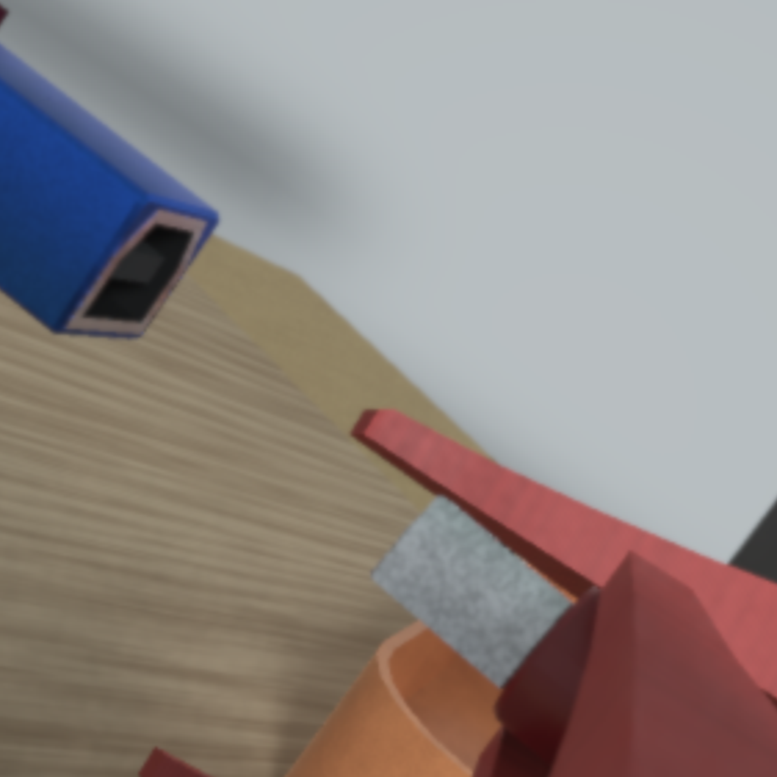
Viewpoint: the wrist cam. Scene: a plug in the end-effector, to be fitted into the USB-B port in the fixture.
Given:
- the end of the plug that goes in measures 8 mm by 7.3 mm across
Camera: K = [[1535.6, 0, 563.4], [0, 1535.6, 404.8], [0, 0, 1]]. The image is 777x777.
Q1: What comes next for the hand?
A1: Turn the plug 12.3° counterclockwise, as seen from its rear end. Shift the plug 2.8 mm up in the image and 6.7 mm towards the camera. Then slide it straight in.
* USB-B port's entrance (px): [143, 273]
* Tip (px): [413, 538]
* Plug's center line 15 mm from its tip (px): [577, 676]
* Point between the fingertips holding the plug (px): [584, 666]
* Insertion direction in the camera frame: [-0.78, -0.60, 0.16]
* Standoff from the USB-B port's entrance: 25.0 mm
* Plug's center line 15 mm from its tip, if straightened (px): [581, 672]
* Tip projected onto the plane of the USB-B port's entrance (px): [148, 327]
